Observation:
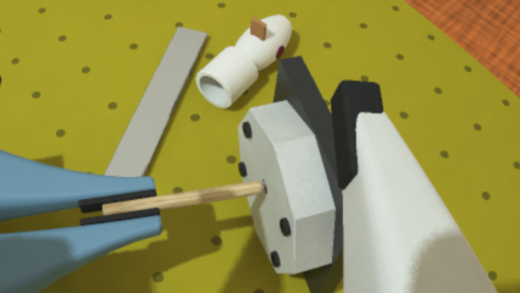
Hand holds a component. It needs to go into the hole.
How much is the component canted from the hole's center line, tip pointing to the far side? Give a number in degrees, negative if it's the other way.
-2

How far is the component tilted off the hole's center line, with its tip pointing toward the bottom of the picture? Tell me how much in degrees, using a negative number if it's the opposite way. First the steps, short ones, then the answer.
Tip at [263, 186]
50 mm back along its center line: [116, 209]
If it were straight, that would be at [118, 220]
The difference has a component of 11.0 px toward the top of the picture
At about 3.03 px/mm, that's 11.0 / 3.03 = 3.6 mm
Its tail end leans asin(3.6 / 50) = 4° that way, so its tip points toward the bottom of the picture
Final answer: 4

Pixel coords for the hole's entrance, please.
[264, 186]

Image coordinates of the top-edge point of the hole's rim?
[263, 179]

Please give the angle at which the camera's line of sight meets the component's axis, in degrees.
78°

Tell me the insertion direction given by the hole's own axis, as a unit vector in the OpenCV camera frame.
[0.97, -0.21, 0.16]

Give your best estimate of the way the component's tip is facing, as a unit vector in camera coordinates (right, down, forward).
[0.98, -0.15, 0.11]

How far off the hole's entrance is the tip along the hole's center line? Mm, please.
1.1 mm

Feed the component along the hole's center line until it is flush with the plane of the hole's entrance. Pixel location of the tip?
[266, 185]

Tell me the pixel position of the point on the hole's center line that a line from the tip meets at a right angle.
[261, 187]

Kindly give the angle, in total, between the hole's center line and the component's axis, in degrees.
5°
